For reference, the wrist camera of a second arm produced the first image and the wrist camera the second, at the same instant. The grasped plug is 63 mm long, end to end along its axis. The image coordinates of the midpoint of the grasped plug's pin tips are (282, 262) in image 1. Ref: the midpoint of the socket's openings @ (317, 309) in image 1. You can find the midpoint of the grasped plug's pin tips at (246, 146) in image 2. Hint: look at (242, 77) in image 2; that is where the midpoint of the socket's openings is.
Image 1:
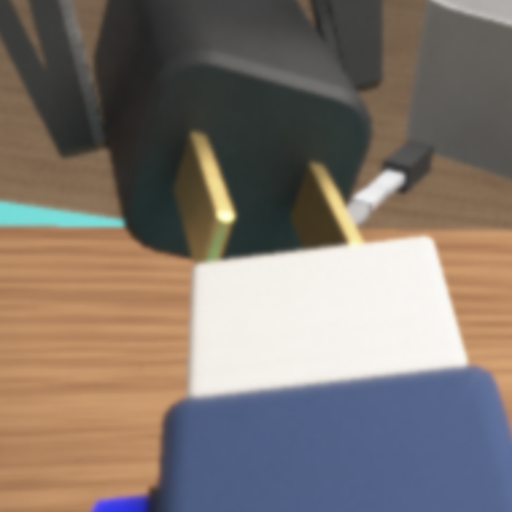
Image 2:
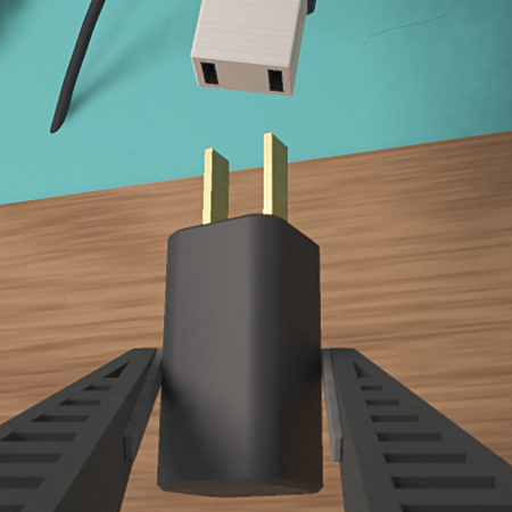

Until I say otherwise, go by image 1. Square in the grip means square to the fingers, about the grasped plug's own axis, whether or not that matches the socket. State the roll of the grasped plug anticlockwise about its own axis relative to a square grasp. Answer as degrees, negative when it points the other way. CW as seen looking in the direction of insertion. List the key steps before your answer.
Across its leading end, its midline runs from (207, 245) to (354, 278)
Square in the fingers, that would run from (206, 280) to (358, 244)
So it's rolled about 28° anticlockwise
So: +28
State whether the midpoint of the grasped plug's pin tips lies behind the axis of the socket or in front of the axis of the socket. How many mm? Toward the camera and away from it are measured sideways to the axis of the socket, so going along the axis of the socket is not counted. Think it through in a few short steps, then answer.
Image 1: leading end at (282, 262), socket at (317, 309)
Image 2: leading end at (246, 146), socket at (242, 77)
Let g be the gap along the axis, d the offset away from image 1's camera, and s the offset to the right in image 1
s ≈ -2.6 mm
In image 1 it looks 4.5 mm out along the axis: 0.52 g - 0.85 d - 0.02 s = 4.5
In image 2 it looks 12.2 mm out along the axis: 0.86 g + 0.5 d + 0.11 s = 12.2
Solving: g = 13.0 mm, d = 2.7 mm
So: 2.7 mm behind
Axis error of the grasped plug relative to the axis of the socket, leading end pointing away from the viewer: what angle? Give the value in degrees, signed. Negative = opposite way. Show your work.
Leading end at (282, 262)
50 mm back along its center line: (206, 70)
If it were straight, that would be at (266, 61)
The difference has a component of 1.3 px away from the viewer
At about 8.15 px/mm, that's 1.3 / 8.15 = 0.2 mm
Its tail end leans asin(0.2 / 50) = 0° that way
So: 0
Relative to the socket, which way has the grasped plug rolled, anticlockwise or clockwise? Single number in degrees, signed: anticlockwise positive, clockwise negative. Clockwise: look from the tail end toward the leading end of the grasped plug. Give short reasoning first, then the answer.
Across its leading end, its midline runs from (207, 245) to (354, 278)
Matched to the socket, that would run from (205, 277) to (359, 247)
So it's rolled about 26° anticlockwise
So: +26
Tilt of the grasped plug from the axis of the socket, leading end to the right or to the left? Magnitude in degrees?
9° right
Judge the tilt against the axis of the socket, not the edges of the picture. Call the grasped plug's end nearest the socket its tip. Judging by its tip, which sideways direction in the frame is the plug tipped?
Right
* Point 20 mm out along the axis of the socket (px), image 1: (304, 197)
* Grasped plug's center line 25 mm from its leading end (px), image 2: (244, 272)
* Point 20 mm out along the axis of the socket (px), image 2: (224, 172)
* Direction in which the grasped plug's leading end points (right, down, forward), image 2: [0.00, -0.95, 0.31]
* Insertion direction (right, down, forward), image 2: [0.15, -0.94, 0.30]
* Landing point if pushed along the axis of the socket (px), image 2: (257, 86)
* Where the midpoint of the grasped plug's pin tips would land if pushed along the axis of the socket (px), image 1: (289, 340)
